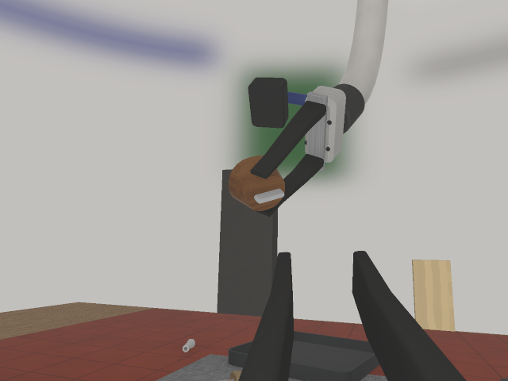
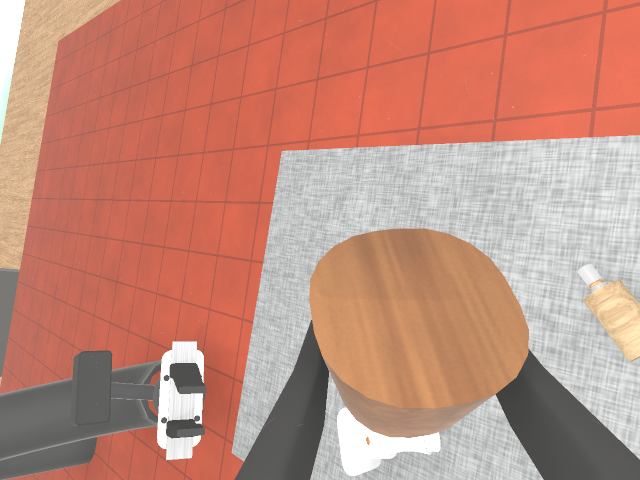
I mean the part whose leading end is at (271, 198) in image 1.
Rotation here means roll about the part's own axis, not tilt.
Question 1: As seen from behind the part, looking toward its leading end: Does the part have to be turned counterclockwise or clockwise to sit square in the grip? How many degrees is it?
10° clockwise
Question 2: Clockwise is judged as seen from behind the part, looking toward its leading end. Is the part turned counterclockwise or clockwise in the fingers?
Counterclockwise
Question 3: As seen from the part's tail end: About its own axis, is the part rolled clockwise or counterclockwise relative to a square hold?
Counterclockwise
